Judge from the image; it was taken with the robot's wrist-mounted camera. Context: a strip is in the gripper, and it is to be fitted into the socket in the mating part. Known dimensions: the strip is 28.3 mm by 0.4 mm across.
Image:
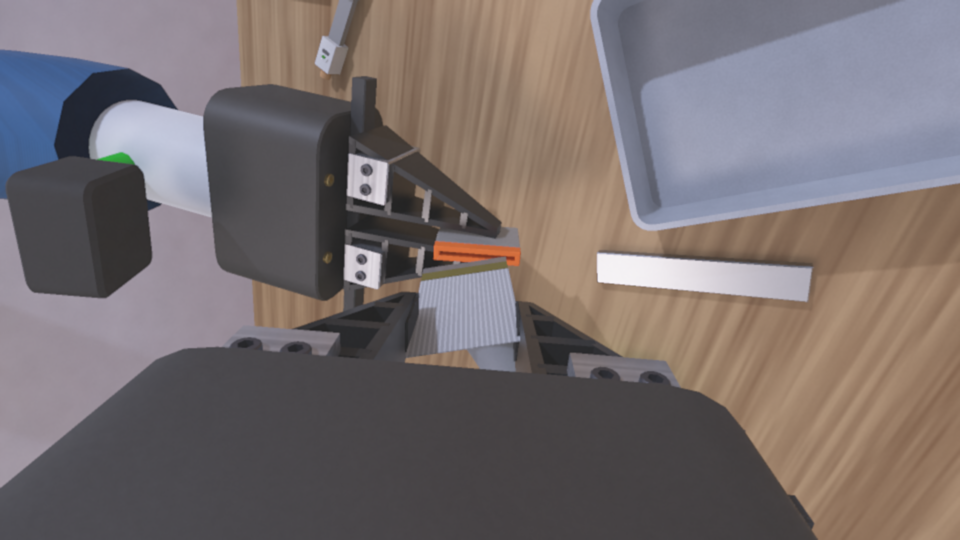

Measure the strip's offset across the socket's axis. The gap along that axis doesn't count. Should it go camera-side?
No.

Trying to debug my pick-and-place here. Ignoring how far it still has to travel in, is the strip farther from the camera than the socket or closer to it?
Closer

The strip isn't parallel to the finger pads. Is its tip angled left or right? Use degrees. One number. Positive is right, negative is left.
-4

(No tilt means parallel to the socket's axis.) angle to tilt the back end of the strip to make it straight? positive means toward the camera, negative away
-3°

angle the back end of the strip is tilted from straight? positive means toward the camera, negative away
+3°

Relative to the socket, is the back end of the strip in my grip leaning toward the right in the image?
Yes

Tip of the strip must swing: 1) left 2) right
2

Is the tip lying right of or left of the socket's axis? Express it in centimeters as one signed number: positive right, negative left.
-0.43

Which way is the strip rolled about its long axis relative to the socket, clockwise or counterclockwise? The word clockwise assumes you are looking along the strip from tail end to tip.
counterclockwise

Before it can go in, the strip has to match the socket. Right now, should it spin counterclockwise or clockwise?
clockwise

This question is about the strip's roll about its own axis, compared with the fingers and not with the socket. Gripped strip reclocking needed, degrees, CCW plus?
-13°

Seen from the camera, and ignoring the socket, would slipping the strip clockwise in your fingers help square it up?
Yes

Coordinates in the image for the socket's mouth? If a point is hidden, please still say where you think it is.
(477, 256)

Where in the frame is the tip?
(464, 263)

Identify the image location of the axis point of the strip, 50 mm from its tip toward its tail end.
(464, 341)

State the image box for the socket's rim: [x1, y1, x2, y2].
[439, 251, 515, 261]

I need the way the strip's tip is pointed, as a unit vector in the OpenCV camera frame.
[-0.04, -0.39, 0.92]

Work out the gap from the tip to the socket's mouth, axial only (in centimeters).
2.33 cm

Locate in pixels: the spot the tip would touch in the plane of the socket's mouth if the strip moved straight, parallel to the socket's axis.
(467, 237)

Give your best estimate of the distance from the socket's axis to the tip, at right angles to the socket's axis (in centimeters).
0.85 cm
